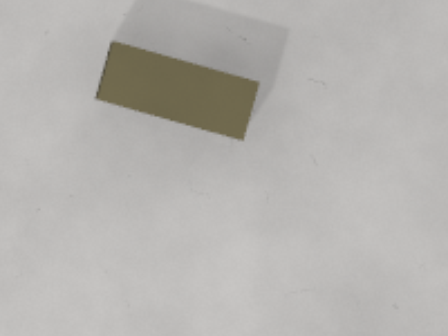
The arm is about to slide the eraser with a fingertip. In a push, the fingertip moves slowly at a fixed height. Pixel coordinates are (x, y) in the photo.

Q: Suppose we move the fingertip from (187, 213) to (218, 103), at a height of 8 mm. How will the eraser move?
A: It slides, and turns counterclockwise by about 30° (seen from above).
